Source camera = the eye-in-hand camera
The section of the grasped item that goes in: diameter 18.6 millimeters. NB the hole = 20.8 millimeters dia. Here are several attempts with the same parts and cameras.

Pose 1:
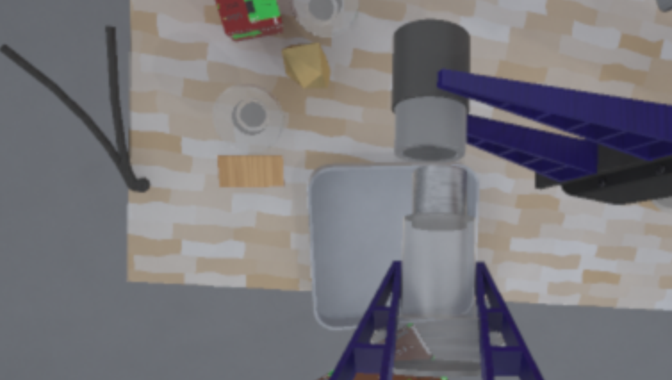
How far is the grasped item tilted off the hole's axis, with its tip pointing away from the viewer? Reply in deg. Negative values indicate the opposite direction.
0

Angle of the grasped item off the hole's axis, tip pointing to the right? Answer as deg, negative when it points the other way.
0

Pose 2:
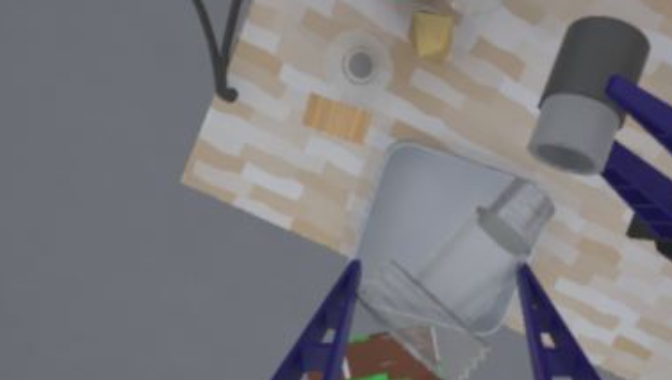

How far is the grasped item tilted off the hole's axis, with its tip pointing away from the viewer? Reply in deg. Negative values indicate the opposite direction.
4

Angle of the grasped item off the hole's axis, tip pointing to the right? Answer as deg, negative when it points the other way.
20

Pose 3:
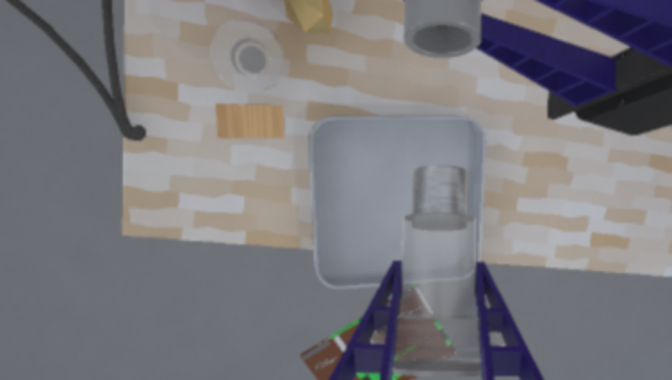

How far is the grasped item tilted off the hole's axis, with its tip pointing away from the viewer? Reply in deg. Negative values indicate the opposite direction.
0

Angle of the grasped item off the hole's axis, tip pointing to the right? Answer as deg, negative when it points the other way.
0

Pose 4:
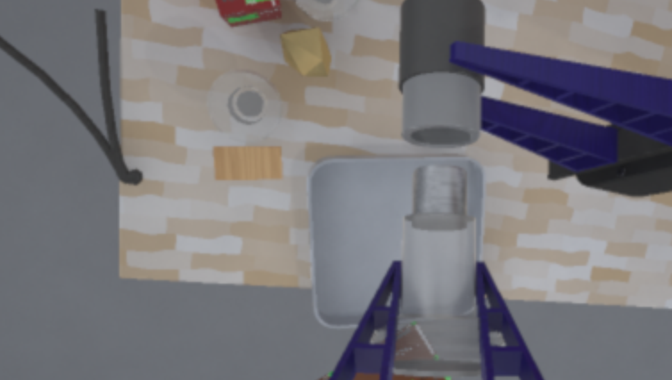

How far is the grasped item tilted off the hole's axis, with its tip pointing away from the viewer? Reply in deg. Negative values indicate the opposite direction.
0

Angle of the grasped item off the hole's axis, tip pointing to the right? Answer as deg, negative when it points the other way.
0

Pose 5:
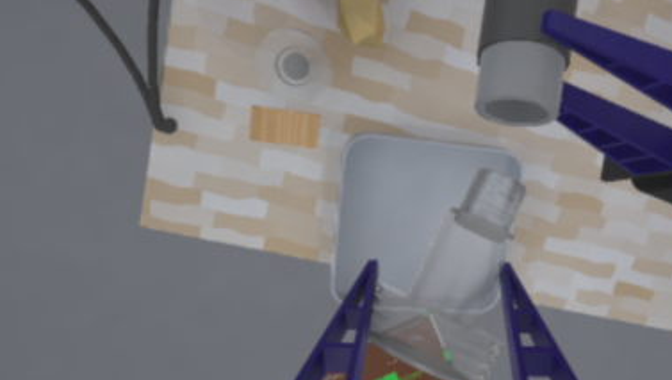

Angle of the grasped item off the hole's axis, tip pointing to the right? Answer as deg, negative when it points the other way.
17

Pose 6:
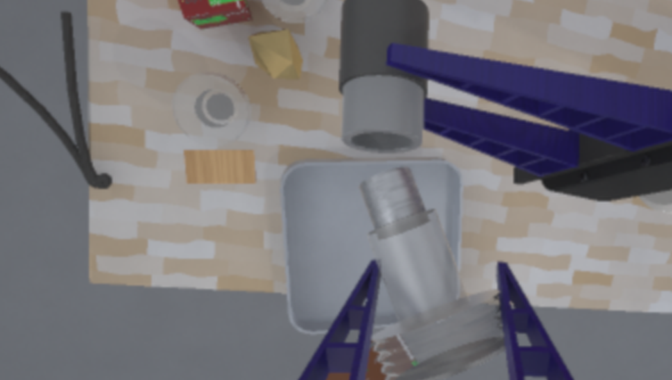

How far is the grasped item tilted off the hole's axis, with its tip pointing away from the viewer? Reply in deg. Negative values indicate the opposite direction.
-2

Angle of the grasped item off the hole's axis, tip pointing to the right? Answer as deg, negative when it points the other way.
-22

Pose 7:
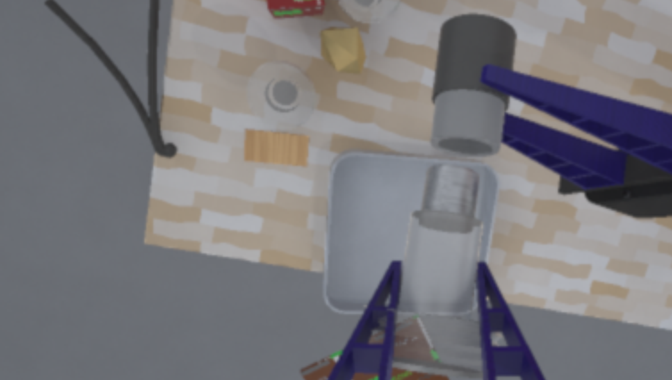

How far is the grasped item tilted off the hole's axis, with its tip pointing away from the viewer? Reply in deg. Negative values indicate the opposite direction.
2

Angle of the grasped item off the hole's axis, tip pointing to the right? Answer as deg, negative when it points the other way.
1

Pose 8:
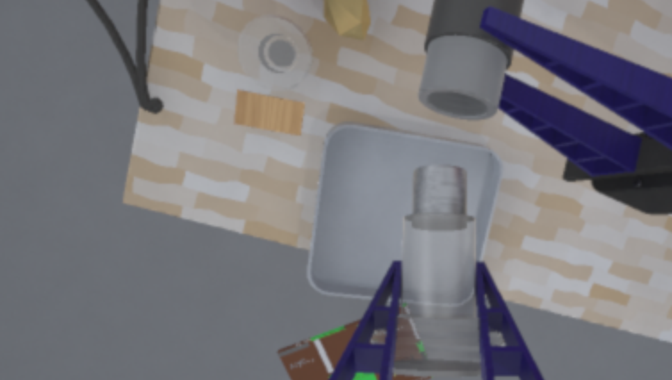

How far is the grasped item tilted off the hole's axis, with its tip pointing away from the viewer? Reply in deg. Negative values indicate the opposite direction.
1

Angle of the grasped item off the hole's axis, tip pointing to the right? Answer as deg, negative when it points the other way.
-11
